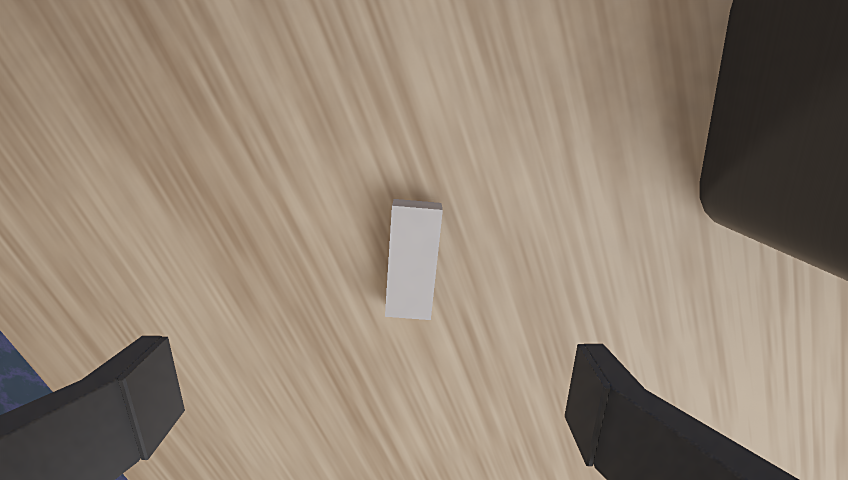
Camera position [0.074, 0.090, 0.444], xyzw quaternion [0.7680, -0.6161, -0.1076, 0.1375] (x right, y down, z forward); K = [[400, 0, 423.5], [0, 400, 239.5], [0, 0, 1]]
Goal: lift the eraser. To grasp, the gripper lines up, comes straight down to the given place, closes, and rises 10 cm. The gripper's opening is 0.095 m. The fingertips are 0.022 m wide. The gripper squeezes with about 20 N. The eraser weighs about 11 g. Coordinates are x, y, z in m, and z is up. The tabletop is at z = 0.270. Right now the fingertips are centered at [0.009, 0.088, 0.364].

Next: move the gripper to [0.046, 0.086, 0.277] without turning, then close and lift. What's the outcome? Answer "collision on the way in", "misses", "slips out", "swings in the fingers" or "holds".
misses

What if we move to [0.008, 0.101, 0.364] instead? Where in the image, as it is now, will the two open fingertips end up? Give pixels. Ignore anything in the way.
[121, 366] and [517, 373]

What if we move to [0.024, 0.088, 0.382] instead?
[123, 371] and [630, 380]
